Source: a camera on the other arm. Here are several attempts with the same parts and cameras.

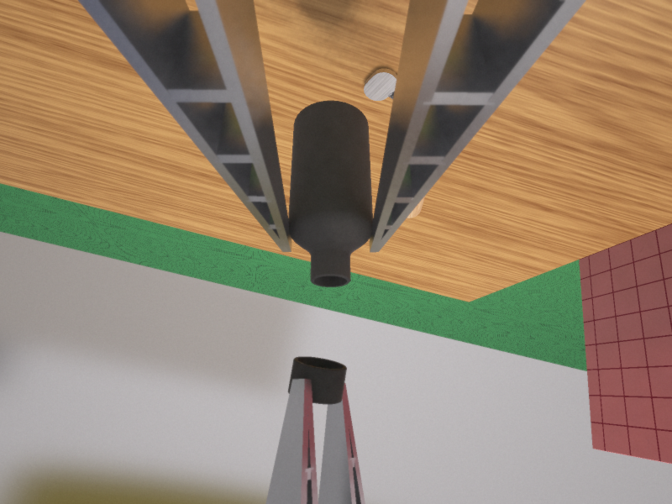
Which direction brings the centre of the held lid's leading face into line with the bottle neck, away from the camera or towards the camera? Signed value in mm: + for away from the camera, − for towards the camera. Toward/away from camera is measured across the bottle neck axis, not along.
-3.6
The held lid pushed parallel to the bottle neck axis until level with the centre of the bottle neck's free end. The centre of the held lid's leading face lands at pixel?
[321, 284]
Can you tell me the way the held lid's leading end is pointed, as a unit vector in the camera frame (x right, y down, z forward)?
[0.17, -0.98, 0.12]

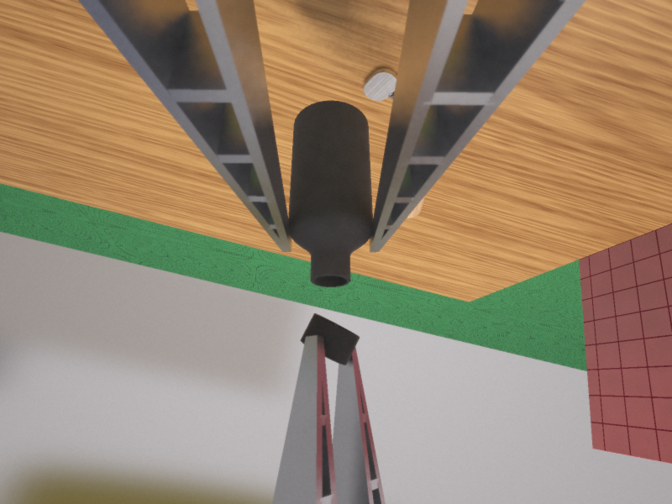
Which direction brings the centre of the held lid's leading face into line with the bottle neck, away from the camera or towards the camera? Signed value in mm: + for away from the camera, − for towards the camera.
-4.6
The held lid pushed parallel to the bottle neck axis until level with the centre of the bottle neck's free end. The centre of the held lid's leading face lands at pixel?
[337, 285]
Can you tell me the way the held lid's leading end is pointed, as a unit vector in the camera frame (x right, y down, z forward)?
[0.46, -0.88, 0.14]

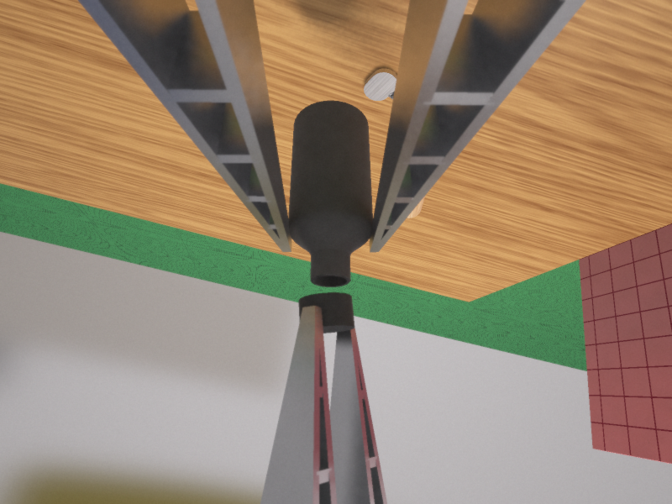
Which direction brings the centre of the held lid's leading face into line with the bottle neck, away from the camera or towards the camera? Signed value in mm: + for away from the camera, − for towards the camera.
4.1
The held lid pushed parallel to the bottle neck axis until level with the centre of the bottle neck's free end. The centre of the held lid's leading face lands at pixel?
[325, 277]
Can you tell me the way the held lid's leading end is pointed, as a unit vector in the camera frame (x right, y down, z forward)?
[-0.08, -0.94, 0.33]

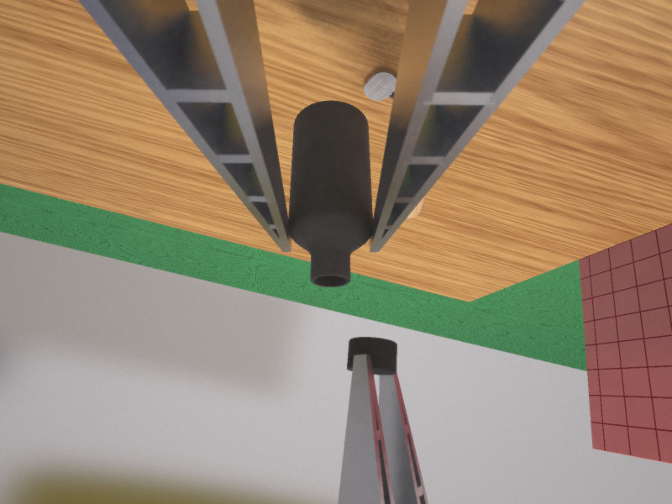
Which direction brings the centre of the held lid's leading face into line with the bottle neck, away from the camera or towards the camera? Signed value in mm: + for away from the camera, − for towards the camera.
-17.8
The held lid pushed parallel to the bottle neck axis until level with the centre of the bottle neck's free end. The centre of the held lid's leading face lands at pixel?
[370, 294]
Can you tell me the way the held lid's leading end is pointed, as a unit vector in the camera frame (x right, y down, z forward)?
[0.10, -0.90, 0.42]

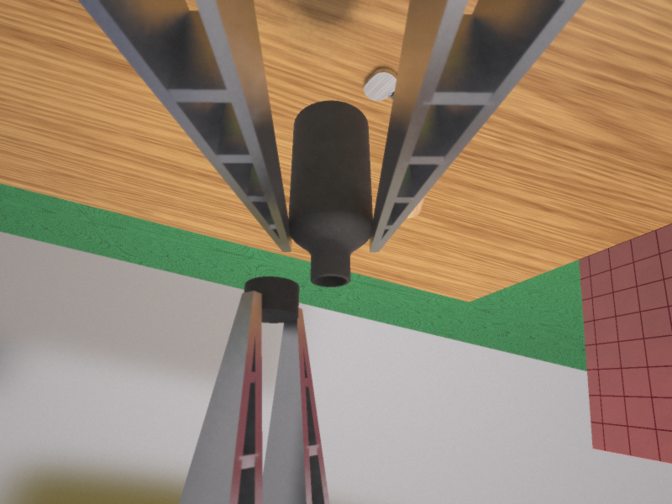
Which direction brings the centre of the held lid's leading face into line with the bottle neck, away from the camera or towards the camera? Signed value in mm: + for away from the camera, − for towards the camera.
5.2
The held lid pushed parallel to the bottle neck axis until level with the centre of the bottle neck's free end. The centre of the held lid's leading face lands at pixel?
[273, 275]
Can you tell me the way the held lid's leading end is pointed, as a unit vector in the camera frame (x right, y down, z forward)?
[-0.01, -0.91, 0.42]
